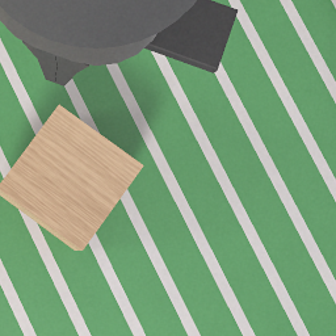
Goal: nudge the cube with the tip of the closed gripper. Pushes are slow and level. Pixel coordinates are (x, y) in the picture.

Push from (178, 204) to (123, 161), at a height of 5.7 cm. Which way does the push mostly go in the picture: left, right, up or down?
left

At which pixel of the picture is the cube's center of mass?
(67, 181)

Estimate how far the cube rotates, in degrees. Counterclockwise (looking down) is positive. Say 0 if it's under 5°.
16
